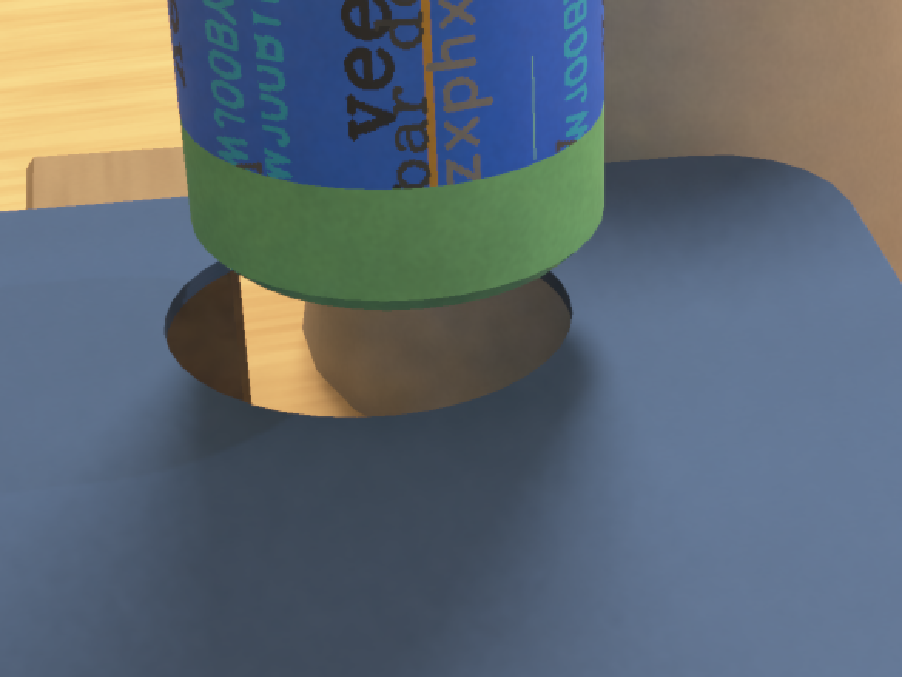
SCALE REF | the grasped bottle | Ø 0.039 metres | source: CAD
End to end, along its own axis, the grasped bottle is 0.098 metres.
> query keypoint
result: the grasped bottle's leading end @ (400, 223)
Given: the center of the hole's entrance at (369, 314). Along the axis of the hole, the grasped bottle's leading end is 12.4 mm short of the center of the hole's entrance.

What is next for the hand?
Move the grasped bottle 3.5 mm left and 5.3 mm away from the camera. Then push it straight in.
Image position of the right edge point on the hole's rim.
(571, 304)
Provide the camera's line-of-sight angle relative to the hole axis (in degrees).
62 degrees
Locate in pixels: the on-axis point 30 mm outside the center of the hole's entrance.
(351, 29)
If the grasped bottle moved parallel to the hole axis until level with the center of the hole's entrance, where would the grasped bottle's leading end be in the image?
(406, 338)
